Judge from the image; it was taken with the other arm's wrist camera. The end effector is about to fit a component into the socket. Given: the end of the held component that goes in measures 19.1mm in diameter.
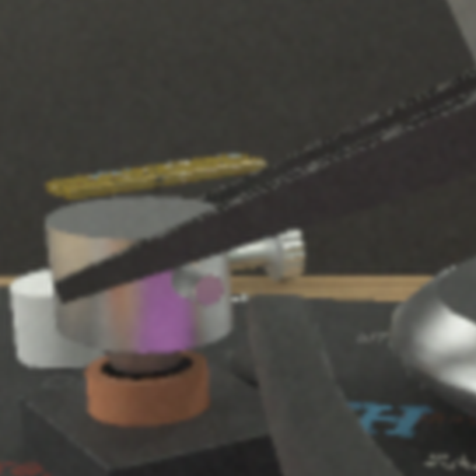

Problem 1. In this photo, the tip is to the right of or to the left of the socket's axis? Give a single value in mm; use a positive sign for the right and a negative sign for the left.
0.0
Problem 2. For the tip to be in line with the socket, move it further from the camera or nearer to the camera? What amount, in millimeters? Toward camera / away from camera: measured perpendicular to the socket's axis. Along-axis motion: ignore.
Unclear from this view: probably between 4.0 mm nearer and 7.0 mm further. A closer look or another angle would help.
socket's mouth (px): (146, 365)
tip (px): (146, 362)
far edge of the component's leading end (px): (145, 352)
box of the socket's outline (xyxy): [99, 351, 193, 380]
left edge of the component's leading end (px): (112, 365)
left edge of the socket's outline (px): (99, 369)
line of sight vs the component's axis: 73°
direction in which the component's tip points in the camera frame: [0.09, 0.96, 0.27]
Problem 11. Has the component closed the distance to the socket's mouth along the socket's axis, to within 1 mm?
yes
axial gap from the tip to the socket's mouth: 0.7 mm
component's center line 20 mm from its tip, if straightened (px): (139, 268)
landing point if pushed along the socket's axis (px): (146, 365)
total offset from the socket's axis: 0.0 mm
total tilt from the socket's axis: 0°
